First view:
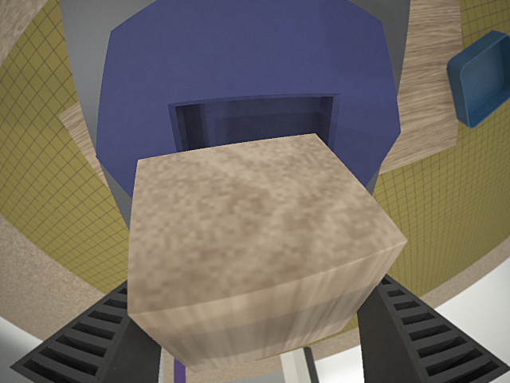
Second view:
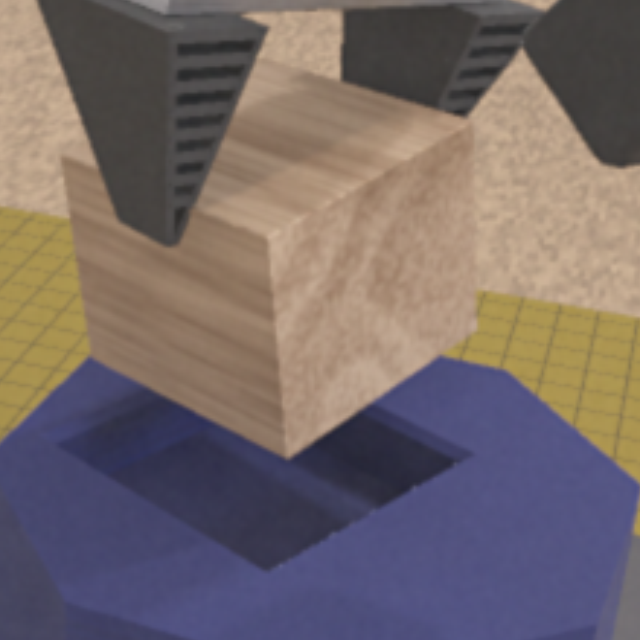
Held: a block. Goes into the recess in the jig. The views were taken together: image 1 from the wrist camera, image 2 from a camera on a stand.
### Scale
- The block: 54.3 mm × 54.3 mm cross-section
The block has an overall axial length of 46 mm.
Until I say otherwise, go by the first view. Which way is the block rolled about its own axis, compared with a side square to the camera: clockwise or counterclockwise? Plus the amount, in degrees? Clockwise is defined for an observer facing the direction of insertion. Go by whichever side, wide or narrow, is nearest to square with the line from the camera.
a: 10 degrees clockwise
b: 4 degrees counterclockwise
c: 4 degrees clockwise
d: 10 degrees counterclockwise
a

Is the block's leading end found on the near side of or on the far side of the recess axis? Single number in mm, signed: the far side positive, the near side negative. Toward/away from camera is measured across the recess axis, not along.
4.3

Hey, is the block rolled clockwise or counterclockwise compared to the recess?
Clockwise

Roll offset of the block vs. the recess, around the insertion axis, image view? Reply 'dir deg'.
cw 2

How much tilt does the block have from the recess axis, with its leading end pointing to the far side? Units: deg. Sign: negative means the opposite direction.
-3

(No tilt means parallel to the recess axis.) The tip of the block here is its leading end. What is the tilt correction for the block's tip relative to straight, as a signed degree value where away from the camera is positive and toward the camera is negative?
+3°

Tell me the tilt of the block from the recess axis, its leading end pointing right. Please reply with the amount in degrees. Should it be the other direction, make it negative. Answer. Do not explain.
-9

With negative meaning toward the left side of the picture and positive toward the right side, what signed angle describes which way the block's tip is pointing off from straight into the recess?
-9°
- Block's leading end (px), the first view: (234, 210)
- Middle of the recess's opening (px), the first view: (258, 169)
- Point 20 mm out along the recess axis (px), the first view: (266, 203)
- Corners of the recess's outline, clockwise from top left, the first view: (174, 108), (335, 98), (318, 214), (199, 226)
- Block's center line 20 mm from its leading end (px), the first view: (249, 255)
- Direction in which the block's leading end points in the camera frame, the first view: [-0.30, -0.61, 0.73]
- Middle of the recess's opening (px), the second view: (257, 444)
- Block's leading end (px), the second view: (282, 345)
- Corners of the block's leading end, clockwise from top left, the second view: (91, 358), (277, 251), (476, 331), (287, 460)
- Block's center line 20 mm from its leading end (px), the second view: (274, 258)
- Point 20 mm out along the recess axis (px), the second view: (264, 355)
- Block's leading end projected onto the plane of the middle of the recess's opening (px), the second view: (276, 416)
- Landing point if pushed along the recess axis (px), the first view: (232, 182)

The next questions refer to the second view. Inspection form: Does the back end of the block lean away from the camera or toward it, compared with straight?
The back end leans 5° toward the camera.

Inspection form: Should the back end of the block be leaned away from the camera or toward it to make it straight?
The back end should be leaned 5° away from the camera.
